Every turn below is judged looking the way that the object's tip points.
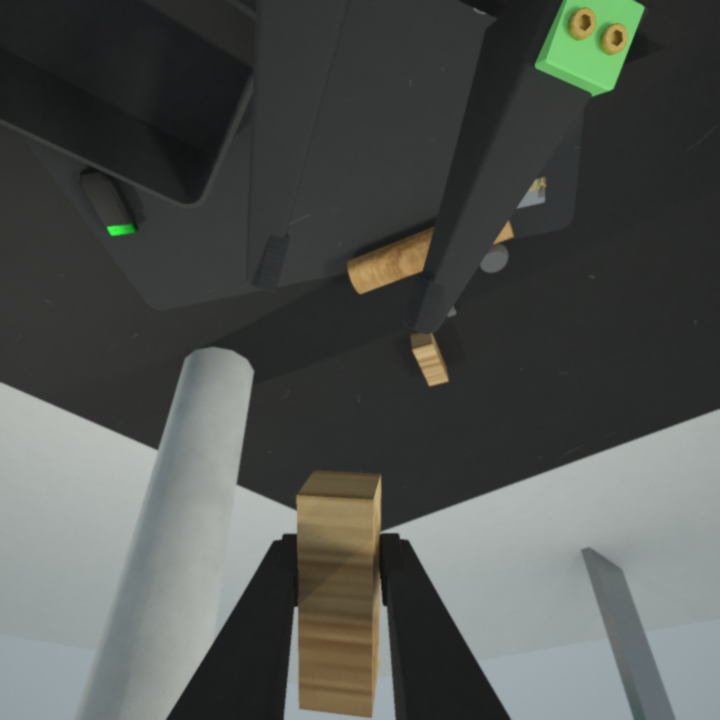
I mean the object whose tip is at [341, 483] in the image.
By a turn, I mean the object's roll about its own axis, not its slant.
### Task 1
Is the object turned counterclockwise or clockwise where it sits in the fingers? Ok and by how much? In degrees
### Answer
counterclockwise, 9.6 degrees
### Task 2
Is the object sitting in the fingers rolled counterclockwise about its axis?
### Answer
yes
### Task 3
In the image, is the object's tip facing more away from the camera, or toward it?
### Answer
toward
